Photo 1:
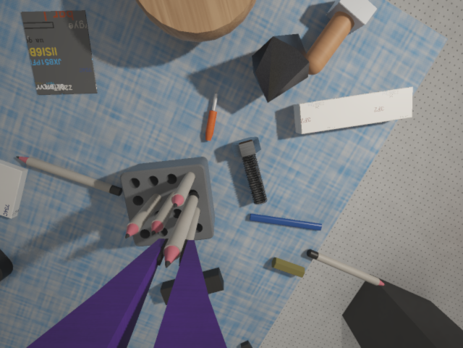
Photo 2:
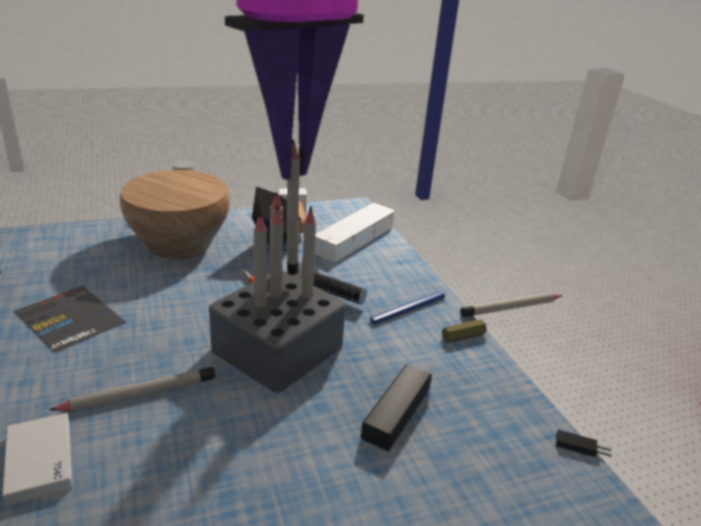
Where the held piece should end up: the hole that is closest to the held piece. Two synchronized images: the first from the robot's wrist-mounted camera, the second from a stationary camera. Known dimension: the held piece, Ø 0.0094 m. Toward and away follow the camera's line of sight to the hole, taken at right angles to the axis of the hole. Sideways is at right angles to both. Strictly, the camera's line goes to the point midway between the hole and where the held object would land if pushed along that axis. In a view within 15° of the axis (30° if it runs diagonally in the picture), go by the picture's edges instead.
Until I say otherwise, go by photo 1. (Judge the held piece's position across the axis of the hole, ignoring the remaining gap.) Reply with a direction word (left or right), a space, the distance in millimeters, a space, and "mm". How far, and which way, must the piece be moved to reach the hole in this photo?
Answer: left 2.0 mm
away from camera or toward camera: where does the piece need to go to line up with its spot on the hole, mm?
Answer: away from camera, 2.5 mm
